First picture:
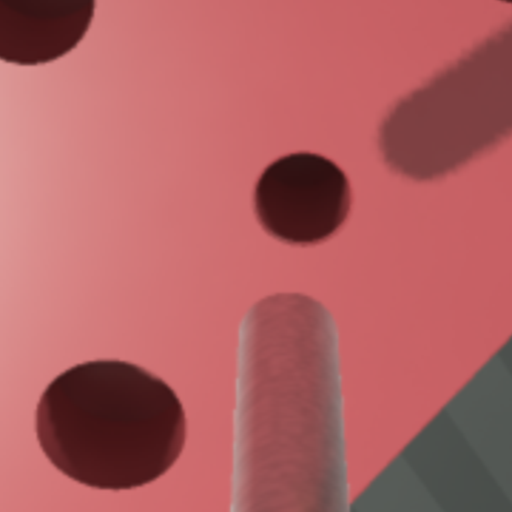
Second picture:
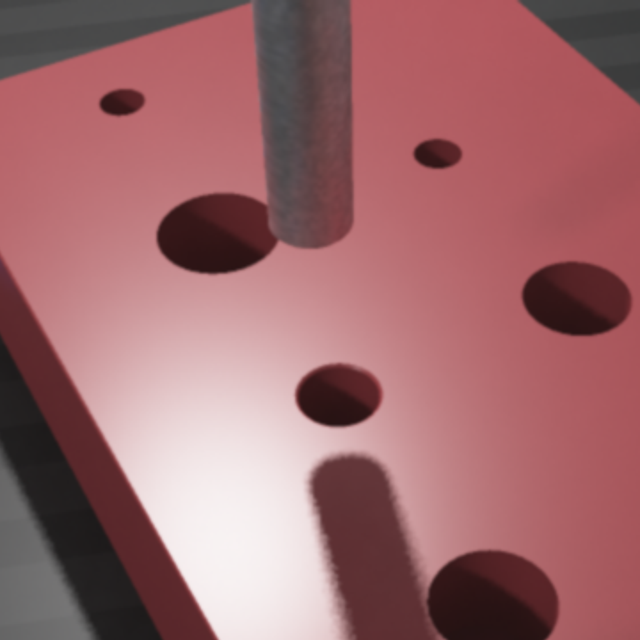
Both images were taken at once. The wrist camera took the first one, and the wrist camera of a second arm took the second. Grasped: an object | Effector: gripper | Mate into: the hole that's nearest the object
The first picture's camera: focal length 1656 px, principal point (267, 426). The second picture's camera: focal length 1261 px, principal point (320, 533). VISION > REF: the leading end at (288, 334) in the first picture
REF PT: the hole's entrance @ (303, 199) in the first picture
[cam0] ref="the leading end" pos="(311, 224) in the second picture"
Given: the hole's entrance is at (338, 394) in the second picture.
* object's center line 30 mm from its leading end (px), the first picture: (289, 483)
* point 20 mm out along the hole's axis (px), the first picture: (305, 269)
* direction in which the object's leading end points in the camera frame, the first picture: [0.01, -0.51, 0.86]
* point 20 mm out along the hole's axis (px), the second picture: (335, 288)
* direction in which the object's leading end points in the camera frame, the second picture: [0.03, 0.60, 0.80]
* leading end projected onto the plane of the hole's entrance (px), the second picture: (318, 377)
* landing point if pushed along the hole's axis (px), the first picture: (287, 230)

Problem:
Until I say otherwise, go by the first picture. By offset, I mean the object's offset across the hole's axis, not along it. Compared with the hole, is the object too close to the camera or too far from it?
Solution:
Too far

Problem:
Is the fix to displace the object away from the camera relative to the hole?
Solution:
No
